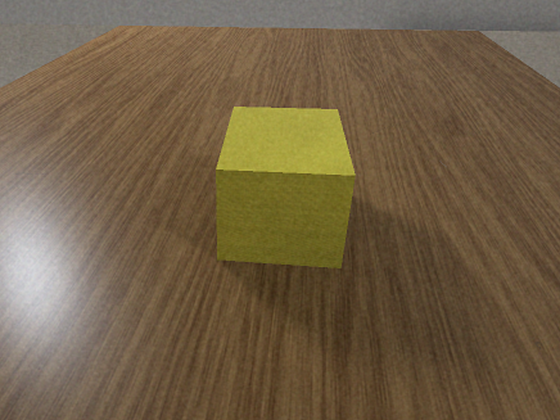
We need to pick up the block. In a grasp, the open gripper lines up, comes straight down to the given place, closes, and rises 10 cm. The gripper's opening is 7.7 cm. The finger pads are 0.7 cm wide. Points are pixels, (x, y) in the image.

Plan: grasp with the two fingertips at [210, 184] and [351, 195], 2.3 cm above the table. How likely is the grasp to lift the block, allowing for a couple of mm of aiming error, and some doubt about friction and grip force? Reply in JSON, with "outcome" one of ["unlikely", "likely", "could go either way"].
{"outcome": "likely"}
